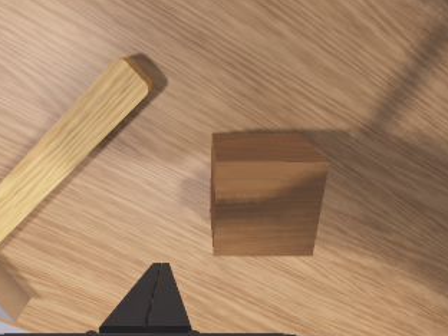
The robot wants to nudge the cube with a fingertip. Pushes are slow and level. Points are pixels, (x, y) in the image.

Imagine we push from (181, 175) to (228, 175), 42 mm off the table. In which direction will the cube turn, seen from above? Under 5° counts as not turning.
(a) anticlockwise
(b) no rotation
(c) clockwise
c
